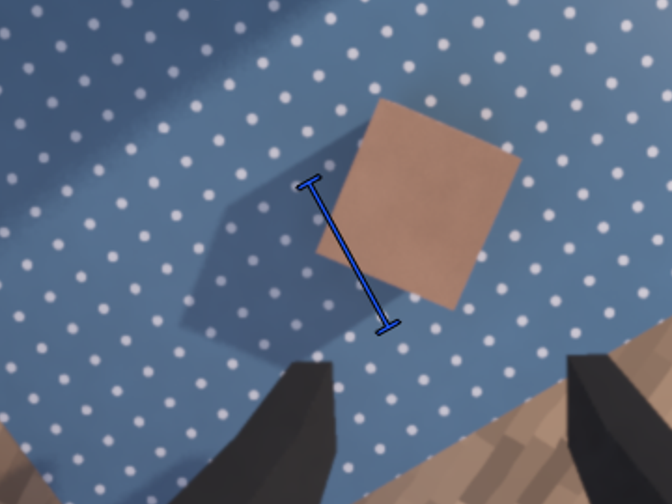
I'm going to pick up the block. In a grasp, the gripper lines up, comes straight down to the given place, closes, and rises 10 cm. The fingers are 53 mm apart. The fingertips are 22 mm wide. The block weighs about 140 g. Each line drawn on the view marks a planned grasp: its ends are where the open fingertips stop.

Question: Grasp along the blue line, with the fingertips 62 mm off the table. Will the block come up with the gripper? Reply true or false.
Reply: false
